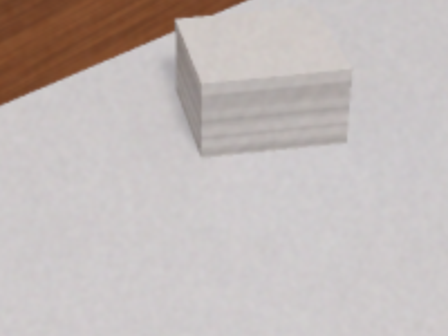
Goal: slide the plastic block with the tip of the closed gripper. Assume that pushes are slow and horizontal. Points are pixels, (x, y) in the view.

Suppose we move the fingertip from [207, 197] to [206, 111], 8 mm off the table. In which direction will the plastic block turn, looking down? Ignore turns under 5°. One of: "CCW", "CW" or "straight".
CW
